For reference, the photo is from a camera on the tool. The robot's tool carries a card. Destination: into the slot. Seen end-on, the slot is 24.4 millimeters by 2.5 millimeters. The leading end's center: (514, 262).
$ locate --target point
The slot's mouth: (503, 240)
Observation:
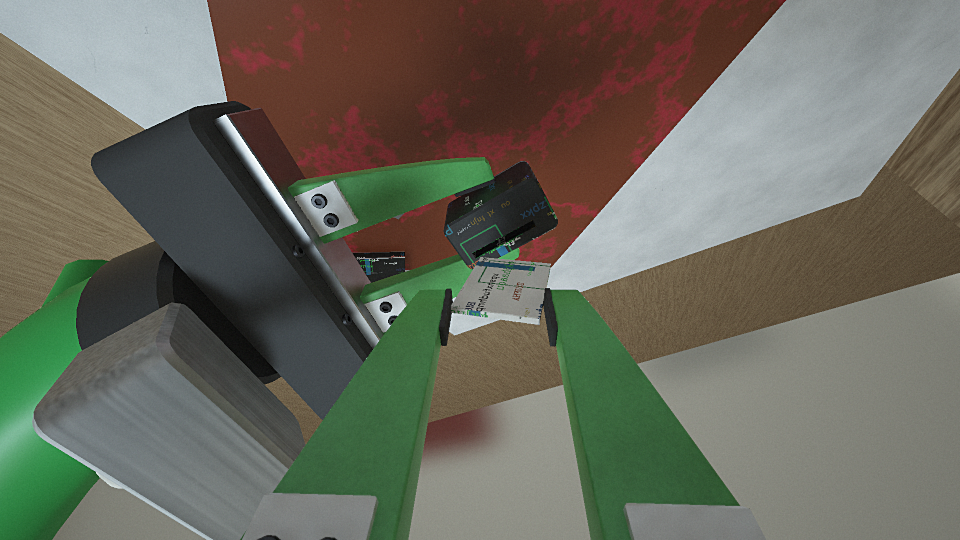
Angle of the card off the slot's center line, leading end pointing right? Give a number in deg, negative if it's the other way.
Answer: +15
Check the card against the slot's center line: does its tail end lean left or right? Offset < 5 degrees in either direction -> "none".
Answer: Left
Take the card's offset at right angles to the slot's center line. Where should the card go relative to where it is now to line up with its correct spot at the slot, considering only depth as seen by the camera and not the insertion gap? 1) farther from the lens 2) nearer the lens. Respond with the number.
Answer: 2
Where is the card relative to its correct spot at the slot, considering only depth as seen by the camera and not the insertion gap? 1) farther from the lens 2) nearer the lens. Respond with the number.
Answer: 1
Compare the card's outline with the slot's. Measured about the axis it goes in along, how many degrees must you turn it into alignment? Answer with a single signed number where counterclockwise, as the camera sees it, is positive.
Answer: +29 degrees
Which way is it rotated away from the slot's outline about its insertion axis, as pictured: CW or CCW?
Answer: CW
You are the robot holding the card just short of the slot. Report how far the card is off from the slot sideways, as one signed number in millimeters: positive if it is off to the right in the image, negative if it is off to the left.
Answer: +2 mm
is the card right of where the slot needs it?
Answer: yes
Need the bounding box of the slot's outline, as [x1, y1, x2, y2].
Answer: [472, 220, 535, 258]
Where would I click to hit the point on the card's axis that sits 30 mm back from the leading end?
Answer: (495, 311)
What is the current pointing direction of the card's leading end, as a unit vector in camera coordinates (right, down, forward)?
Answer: [0.26, -0.45, 0.85]
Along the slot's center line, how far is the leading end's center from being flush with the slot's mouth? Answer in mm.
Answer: 9 mm
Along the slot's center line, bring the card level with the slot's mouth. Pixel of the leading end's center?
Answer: (512, 250)
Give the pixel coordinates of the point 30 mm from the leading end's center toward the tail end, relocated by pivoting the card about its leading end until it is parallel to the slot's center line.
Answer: (526, 317)
